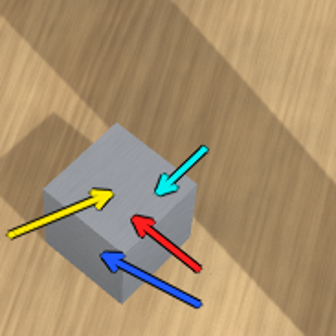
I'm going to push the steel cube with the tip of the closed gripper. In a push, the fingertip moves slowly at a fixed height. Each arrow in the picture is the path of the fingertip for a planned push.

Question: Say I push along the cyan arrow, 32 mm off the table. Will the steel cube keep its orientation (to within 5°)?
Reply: No
